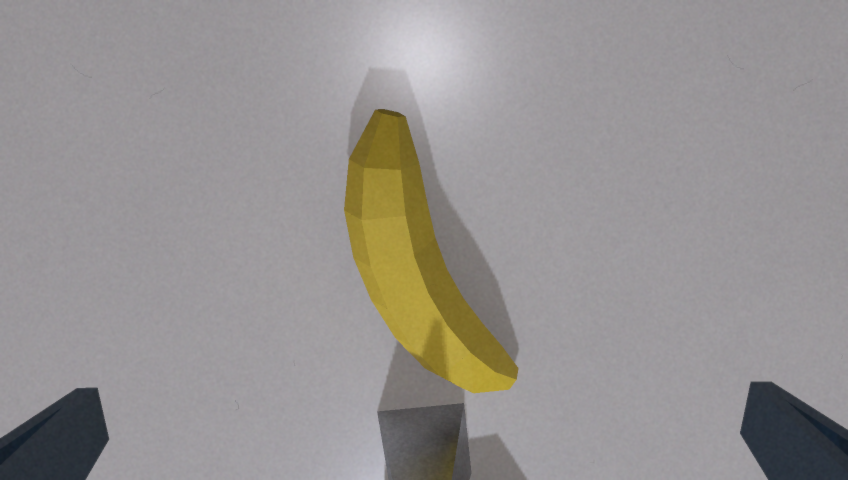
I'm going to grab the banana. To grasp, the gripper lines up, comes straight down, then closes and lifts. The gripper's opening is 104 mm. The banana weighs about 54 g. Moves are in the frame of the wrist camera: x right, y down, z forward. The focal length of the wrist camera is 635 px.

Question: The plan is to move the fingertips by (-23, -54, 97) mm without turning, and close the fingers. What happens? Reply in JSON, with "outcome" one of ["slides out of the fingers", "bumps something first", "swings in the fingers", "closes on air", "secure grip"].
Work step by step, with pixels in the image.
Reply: Open fingertips: (187, 158) and (517, 156)
Their height above the table: 31 mm
Way in: clear.
Between the pads: nothing. They close 10 mm short of it.
Answer: {"outcome": "closes on air"}

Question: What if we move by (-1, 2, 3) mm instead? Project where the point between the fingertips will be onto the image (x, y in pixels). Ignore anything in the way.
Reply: (421, 416)

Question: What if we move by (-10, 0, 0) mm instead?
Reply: (362, 410)
